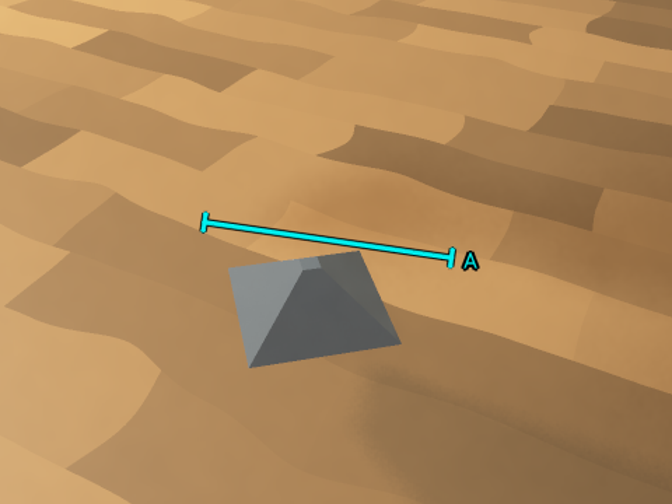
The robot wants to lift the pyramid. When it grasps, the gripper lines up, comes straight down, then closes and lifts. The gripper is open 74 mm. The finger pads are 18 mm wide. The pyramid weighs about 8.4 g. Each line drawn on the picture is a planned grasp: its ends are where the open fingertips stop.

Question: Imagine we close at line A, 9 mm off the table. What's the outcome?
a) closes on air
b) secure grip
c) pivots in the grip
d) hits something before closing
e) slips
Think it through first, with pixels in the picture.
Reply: Open fingertips: [204, 222] and [451, 257]
Way in: clear.
The fingers overlap it by 2 mm from their tips.
They meet a corner or a slope.
That's too steep for friction to hold.
Answer: e
